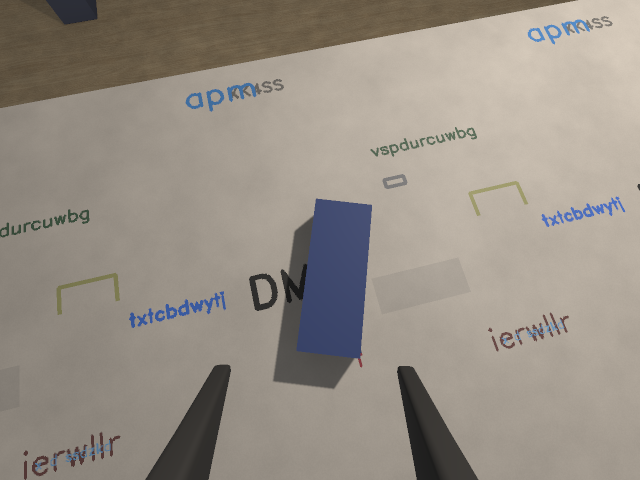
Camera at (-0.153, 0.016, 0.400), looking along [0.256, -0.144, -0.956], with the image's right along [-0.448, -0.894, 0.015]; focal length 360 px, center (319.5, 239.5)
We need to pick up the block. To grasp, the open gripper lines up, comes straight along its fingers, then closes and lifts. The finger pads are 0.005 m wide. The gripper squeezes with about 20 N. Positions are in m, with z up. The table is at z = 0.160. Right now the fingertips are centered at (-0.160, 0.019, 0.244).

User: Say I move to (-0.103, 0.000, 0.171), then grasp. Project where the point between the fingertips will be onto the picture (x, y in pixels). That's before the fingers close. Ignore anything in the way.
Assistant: (302, 267)

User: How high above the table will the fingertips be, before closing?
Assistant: 0.011 m

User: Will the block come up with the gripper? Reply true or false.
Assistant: false
